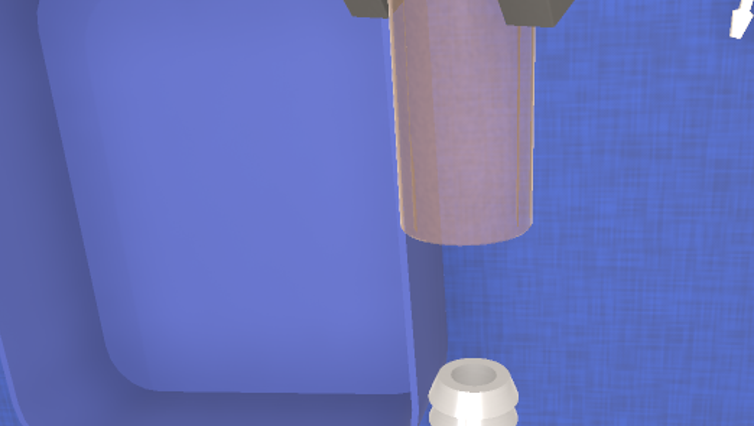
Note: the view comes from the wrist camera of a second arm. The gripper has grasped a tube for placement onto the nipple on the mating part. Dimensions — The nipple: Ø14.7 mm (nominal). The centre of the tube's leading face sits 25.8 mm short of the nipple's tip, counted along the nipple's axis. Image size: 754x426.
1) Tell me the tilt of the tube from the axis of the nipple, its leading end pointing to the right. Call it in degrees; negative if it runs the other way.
1
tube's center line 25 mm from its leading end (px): (462,41)
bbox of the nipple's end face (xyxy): [438, 358, 509, 392]
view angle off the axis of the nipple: 61°
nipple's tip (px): (473,374)
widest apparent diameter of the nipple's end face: 71 px
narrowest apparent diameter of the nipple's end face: 35 px
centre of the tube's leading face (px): (466,224)
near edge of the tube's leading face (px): (465,246)
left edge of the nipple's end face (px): (438,374)

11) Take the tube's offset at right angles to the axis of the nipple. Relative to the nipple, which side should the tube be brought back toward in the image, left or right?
Right

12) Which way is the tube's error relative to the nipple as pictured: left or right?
Left
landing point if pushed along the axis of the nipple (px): (465,380)

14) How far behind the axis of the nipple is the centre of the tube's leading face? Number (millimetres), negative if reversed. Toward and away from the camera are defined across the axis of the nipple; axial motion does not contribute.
-1.9

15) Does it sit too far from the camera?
No.
